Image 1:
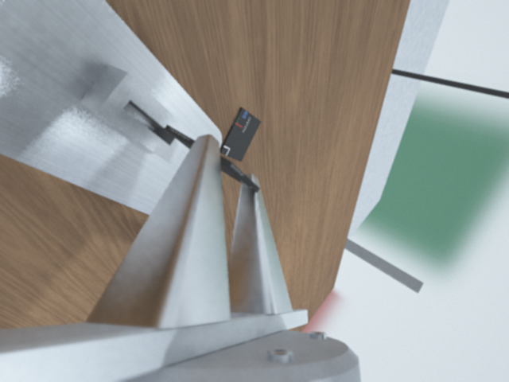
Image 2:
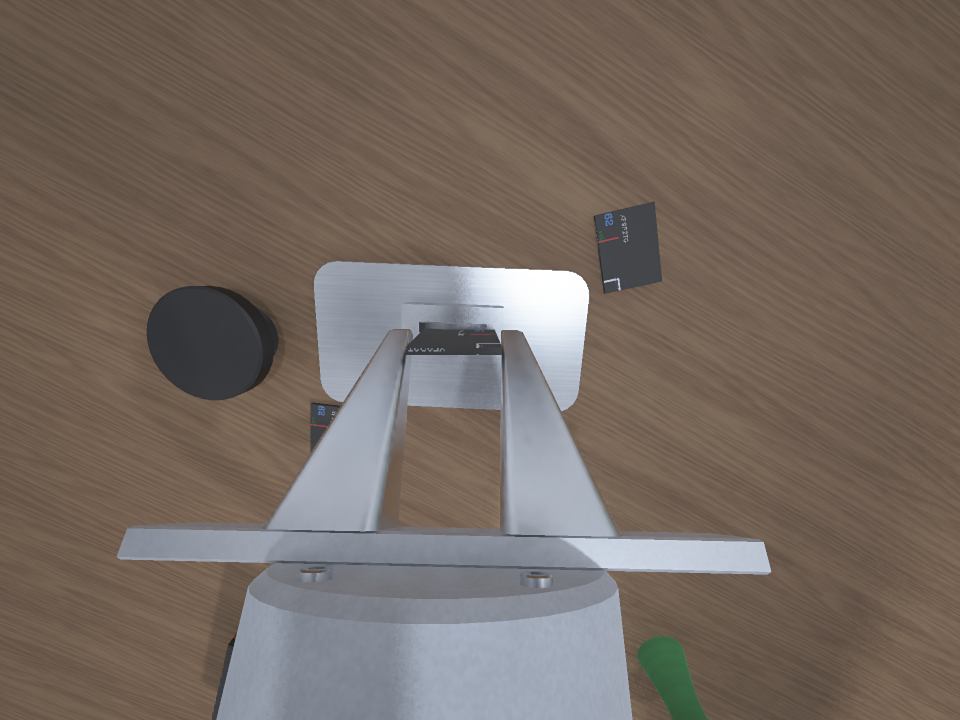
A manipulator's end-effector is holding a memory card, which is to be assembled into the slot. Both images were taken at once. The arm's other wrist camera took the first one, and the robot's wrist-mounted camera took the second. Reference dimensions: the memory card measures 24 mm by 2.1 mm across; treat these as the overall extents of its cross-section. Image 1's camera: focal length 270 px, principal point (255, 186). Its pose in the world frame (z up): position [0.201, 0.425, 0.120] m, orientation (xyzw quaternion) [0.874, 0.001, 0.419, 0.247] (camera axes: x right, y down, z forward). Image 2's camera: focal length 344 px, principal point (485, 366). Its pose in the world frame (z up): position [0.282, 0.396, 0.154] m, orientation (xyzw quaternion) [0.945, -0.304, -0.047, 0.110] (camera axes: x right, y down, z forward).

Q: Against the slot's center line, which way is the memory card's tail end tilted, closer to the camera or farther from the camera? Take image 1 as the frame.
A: farther

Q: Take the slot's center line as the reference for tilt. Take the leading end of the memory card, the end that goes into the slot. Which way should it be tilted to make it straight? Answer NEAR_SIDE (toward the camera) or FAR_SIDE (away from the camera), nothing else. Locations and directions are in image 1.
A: FAR_SIDE

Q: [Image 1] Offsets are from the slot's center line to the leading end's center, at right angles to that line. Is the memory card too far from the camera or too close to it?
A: Too far from the camera, by 4.5 mm.

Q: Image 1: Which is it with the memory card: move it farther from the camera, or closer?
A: Move it closer to the camera, 4.5 mm.

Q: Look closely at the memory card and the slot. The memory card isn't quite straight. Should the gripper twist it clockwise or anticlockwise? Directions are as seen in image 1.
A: clockwise
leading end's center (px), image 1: (185, 142)
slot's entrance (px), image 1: (152, 125)
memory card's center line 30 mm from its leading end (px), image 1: (241, 176)
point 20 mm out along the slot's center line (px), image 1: (181, 142)
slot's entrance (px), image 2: (452, 328)
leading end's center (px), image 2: (459, 332)
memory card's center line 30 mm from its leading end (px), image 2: (454, 349)
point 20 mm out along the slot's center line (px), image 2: (445, 336)
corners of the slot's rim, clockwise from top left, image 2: (418, 322), (485, 325), (485, 335), (418, 332)
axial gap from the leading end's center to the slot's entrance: 16.7 mm
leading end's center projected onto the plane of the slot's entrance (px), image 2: (463, 326)
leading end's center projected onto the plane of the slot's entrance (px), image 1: (161, 128)
